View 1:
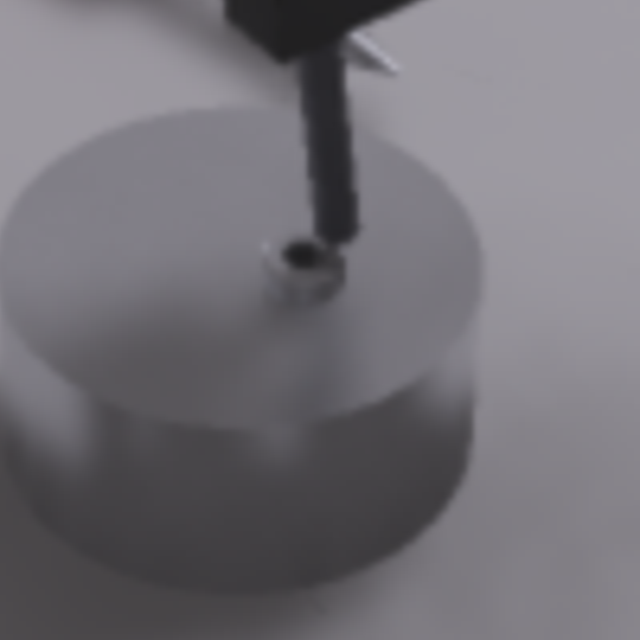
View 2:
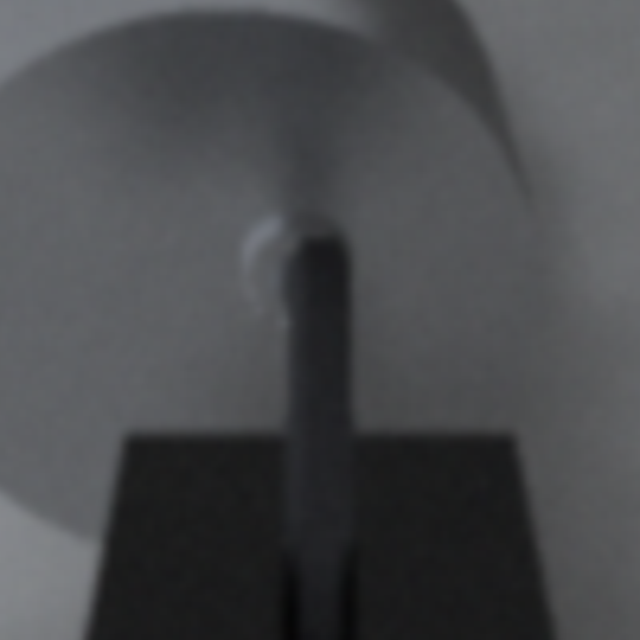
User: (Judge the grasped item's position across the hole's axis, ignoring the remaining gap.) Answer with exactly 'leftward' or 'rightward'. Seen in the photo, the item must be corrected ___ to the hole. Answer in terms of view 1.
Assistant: leftward

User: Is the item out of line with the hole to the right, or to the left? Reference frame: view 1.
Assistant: right

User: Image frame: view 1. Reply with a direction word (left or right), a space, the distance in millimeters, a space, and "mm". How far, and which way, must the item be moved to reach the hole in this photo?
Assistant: left 3.1 mm

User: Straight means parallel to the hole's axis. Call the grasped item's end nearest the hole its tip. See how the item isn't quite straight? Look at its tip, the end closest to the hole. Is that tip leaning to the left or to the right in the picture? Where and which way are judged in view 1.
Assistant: Right

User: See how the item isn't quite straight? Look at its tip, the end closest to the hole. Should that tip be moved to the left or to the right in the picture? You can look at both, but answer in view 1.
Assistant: Left
